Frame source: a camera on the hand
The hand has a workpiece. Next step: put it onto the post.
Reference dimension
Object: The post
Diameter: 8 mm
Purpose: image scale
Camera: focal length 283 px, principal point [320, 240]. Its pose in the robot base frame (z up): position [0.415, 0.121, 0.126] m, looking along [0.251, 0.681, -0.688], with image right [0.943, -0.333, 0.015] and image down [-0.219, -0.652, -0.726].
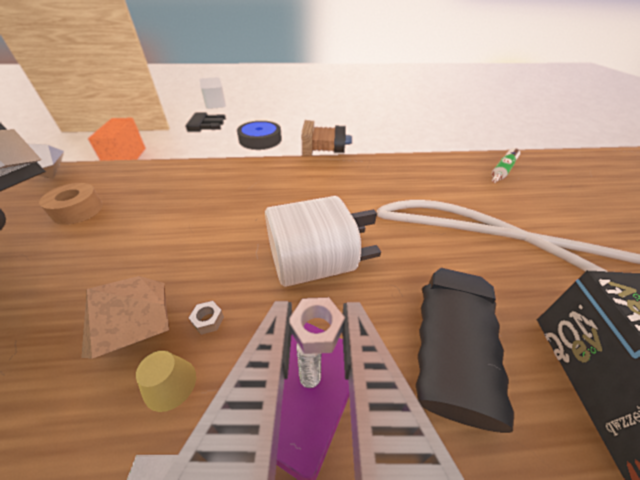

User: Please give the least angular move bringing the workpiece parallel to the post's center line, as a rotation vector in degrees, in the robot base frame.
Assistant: [0, 2, 0]
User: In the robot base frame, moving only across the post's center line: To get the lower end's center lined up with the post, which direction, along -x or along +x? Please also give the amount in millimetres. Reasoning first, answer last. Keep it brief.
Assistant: Move right ≈ -2.4 mm, along [0.95, -0.31, 0.00]
Move to the far side ≈ 1.7 mm, along [0.31, 0.95, 0.00]
x: -2.4 × 0.95 + 1.7 × 0.31 = -1.8 mm
Final answer: -x, 1.8 mm
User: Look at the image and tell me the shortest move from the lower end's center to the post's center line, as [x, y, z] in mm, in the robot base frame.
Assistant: [-1.7, 2.4, 0.0]
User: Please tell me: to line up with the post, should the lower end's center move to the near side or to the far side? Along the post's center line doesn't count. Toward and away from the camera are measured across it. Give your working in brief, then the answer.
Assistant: Lower end at [317, 331], post at [309, 345]
Gap along the axis ≈ 11.7 mm
Pushed straight on, it lands at [316, 350]
Its miss has a component of 5.3 px to the near side
Scale that way ≈ 3.1 px/mm
Offset = 5.3 / 3.1 = 1.7 mm
Final answer: far side
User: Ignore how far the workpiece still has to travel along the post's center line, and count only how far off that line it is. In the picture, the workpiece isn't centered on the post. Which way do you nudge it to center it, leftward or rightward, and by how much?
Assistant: Leftward, 2.4 mm
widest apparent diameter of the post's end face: 24 px
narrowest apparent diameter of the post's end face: 23 px
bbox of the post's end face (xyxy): [297, 333, 321, 357]
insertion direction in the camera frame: [-0.01, 0.73, 0.69]
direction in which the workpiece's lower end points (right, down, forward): [0.02, 0.71, 0.70]
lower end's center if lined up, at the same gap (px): [308, 325]
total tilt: 2°
